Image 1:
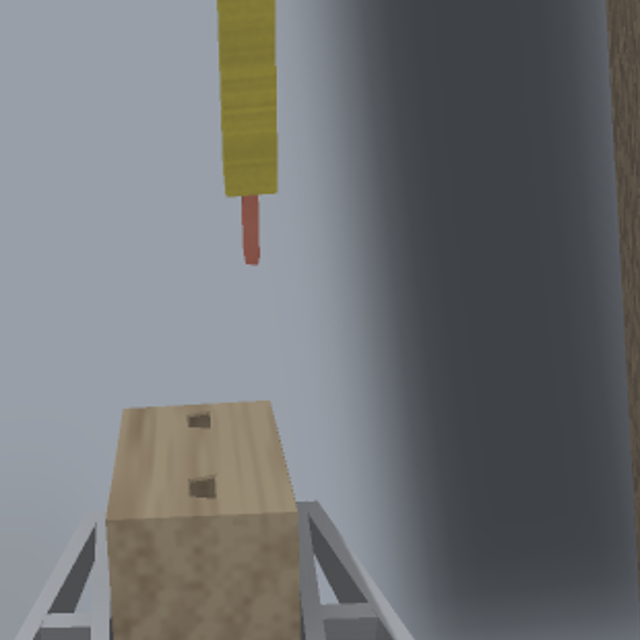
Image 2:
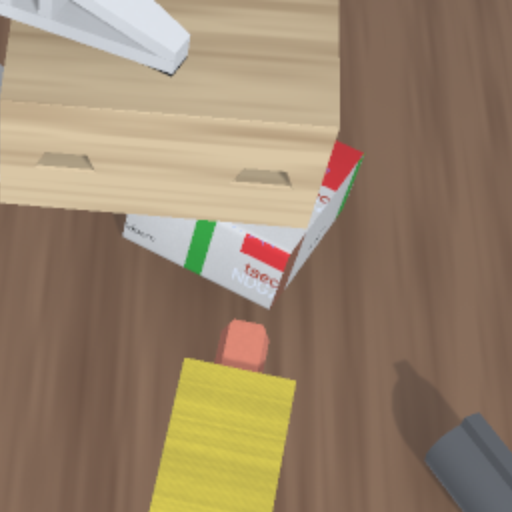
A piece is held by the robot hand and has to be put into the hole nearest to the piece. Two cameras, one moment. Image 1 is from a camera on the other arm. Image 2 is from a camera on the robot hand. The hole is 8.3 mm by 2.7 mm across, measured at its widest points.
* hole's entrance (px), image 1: [200, 420]
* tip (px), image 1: [251, 259]
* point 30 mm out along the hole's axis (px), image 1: [190, 189]
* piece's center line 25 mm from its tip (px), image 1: [245, 52]
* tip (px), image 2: [247, 325]
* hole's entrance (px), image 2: [263, 178]
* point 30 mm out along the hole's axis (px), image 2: [258, 347]
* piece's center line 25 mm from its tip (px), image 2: [217, 470]
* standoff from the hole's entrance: 20.8 mm
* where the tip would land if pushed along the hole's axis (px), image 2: [251, 213]
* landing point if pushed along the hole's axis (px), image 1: [255, 417]

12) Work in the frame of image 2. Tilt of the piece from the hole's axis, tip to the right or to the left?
right

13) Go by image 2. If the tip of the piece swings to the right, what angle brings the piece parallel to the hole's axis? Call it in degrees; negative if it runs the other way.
-7.7

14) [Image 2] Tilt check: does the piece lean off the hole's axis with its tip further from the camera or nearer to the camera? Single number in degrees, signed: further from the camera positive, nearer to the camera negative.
1.5

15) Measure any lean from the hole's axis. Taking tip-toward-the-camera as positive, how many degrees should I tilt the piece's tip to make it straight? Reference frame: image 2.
1.5 degrees

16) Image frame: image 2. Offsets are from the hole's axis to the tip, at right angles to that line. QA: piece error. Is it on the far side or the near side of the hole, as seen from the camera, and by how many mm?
Far side, 7.1 mm

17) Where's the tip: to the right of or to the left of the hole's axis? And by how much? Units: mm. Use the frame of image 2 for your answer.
left, 1.5 mm

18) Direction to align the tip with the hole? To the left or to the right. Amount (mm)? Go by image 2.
right, 1.5 mm
